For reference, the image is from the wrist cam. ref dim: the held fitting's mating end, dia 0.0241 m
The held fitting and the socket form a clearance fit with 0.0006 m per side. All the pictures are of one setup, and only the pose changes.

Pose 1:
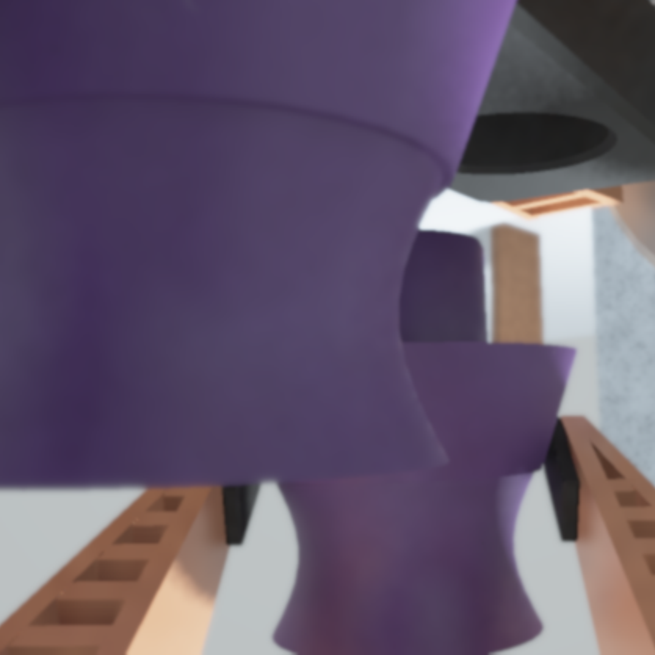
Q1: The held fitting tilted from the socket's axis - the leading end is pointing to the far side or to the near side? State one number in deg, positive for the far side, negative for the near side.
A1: 1
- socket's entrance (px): (506, 147)
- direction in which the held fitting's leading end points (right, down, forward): [-0.03, -0.98, 0.20]

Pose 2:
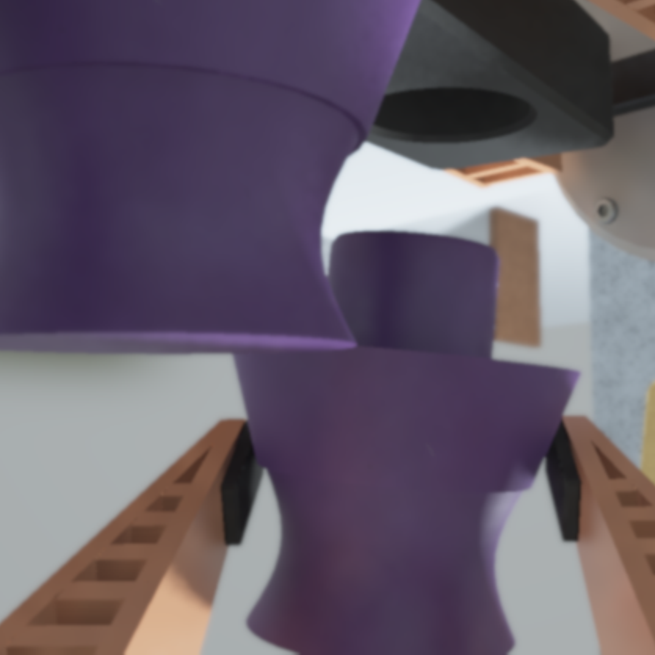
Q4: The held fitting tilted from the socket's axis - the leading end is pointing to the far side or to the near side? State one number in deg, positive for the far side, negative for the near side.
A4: 0
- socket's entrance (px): (444, 118)
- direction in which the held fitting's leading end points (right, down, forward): [0.09, -0.98, 0.18]

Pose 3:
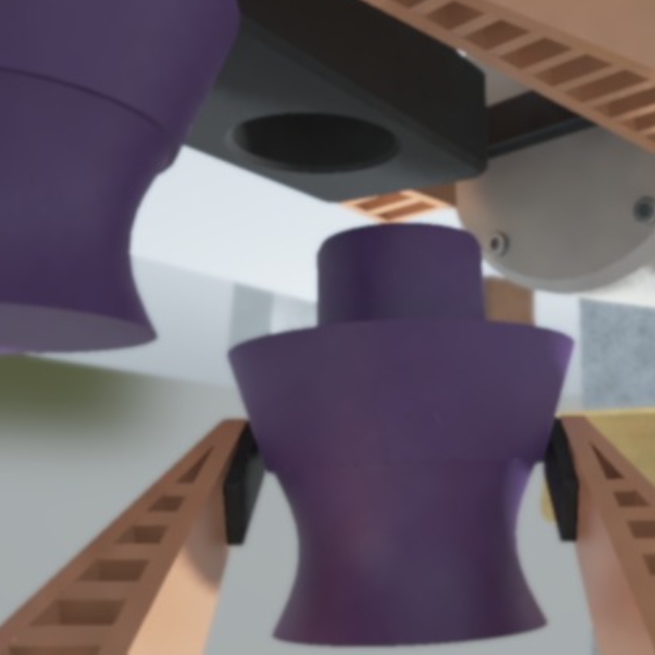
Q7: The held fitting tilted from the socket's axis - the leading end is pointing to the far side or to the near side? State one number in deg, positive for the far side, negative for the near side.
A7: 3
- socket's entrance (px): (313, 146)
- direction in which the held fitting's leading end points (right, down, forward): [-0.04, -0.95, 0.30]

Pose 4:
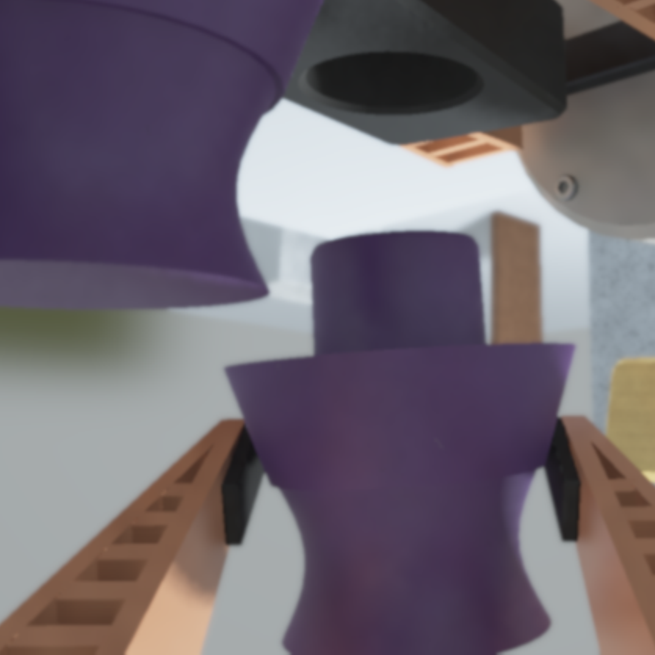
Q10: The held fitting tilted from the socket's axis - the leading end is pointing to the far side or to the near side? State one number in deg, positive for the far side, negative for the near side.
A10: 0
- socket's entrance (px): (391, 86)
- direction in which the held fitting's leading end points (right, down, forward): [-0.07, -0.98, 0.18]

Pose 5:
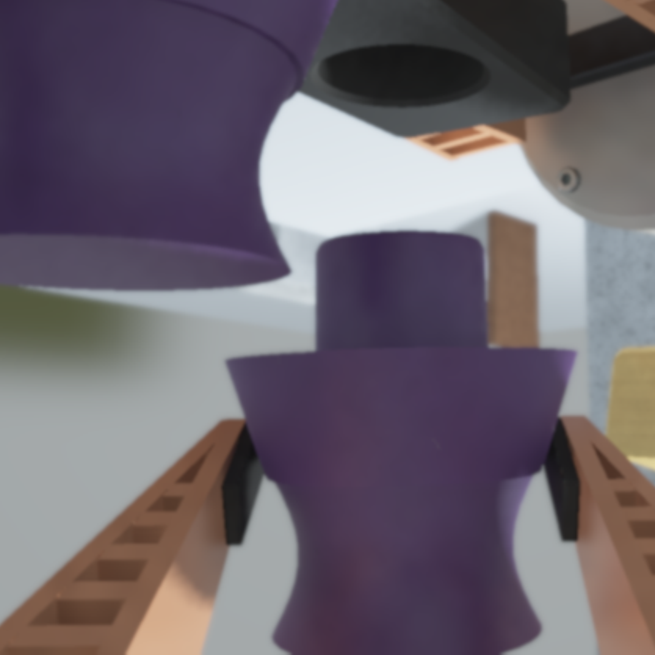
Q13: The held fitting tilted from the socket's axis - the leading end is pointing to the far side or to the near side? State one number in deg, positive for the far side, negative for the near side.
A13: 0
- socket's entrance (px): (401, 78)
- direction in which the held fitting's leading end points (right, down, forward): [-0.03, -0.98, 0.18]

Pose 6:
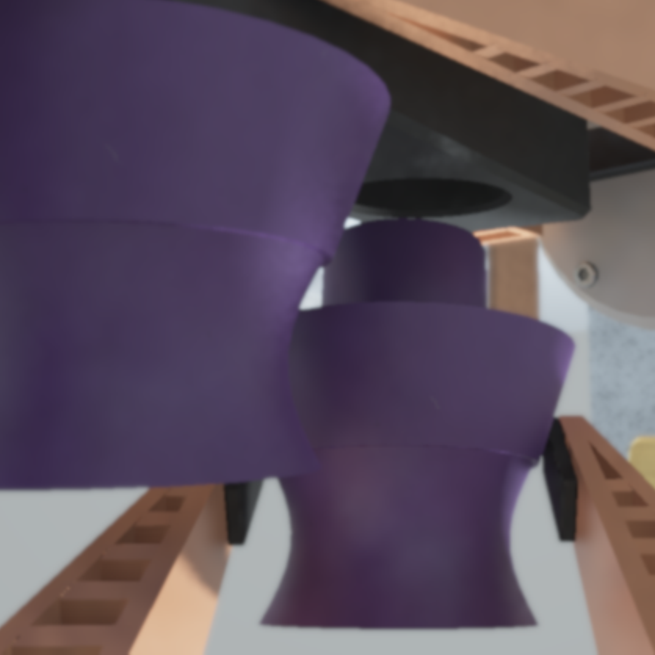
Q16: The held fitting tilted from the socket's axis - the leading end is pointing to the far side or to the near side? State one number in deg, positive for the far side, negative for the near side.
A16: 11
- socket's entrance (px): (420, 200)
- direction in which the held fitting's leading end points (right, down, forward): [0.00, -0.93, 0.37]
